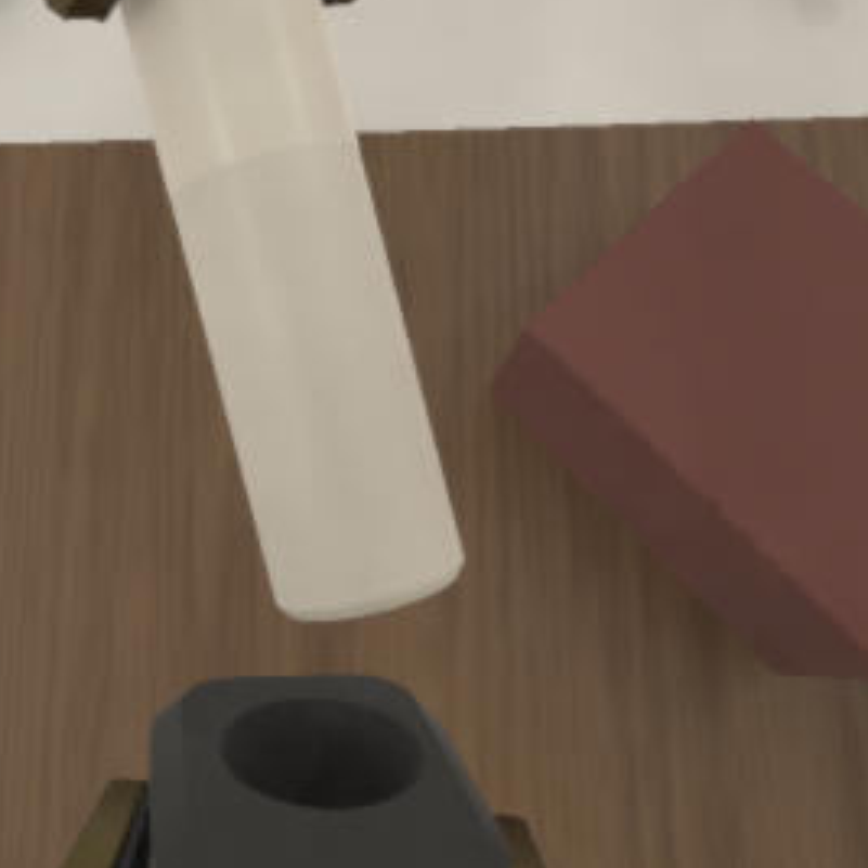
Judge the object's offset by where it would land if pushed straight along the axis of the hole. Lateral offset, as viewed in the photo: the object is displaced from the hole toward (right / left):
Right
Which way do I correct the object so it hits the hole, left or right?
left
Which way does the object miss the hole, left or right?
right
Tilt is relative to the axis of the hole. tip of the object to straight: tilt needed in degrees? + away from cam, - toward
+9°
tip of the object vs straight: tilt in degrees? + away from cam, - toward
-9°
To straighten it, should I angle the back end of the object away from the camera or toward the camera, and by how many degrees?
Toward the camera, 9 degrees
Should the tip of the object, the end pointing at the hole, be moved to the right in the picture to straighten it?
No
